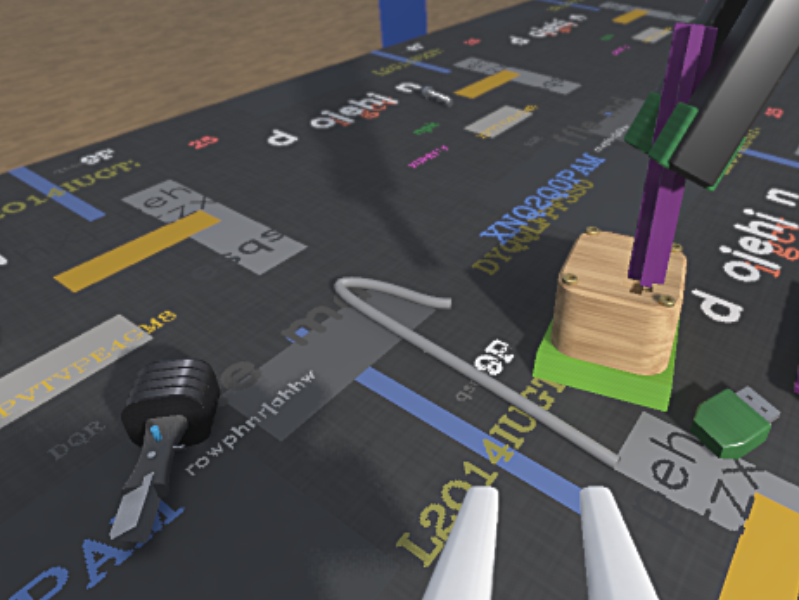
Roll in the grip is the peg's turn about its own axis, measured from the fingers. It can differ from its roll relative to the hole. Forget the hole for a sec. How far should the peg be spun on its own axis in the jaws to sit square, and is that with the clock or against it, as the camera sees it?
18.3 degrees against the clock
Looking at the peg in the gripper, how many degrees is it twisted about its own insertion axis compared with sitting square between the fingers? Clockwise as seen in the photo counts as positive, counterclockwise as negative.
18.3°
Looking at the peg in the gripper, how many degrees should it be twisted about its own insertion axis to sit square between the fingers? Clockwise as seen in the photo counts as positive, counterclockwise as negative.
-18.3°
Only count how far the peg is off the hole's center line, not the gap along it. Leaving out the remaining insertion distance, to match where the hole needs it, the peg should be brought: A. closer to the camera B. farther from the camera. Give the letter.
B
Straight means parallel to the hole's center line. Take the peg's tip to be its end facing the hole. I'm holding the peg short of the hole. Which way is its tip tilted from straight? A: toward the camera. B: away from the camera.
A
